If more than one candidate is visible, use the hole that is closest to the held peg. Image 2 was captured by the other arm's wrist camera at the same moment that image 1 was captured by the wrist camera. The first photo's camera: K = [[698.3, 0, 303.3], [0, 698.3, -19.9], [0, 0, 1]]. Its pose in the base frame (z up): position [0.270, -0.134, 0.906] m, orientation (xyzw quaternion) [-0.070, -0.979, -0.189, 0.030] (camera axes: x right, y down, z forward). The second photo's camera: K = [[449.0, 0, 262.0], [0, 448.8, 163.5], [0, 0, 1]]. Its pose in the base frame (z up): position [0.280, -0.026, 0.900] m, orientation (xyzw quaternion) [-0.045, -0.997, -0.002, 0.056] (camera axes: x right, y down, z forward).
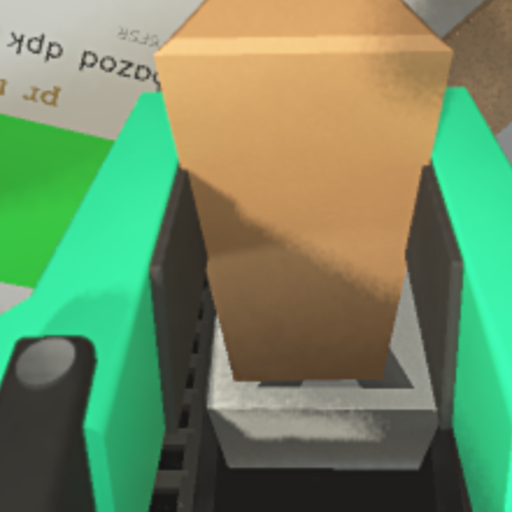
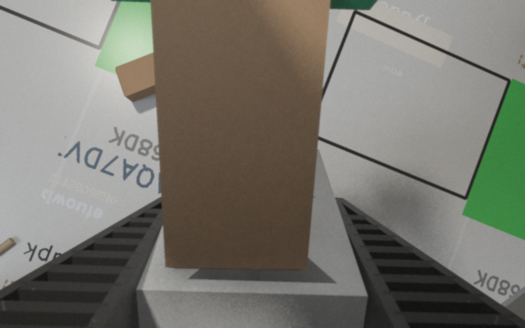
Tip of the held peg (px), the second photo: (237, 250)

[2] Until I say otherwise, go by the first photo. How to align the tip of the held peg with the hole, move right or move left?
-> Right

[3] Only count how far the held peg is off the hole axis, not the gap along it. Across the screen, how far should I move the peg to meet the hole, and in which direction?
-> 6.0 mm to the right

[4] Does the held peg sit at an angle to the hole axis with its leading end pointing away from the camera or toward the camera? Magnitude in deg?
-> 0.0 deg
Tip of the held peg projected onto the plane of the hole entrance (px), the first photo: (307, 339)
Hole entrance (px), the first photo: (334, 339)
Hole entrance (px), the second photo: (262, 256)

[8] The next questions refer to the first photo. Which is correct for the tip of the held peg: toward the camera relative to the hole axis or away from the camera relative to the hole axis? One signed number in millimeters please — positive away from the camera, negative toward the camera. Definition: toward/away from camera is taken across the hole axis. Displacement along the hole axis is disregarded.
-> -0.3
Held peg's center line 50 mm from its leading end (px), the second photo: (241, 34)
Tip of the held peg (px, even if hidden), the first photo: (307, 336)
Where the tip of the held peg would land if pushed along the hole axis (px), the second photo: (237, 256)
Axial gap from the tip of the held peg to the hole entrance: 1.7 mm
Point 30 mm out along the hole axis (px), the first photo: (338, 282)
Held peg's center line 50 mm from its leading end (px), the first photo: (305, 229)

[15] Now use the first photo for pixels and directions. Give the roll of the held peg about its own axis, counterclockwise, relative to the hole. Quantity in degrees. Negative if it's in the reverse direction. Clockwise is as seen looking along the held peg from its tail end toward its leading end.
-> 1.3
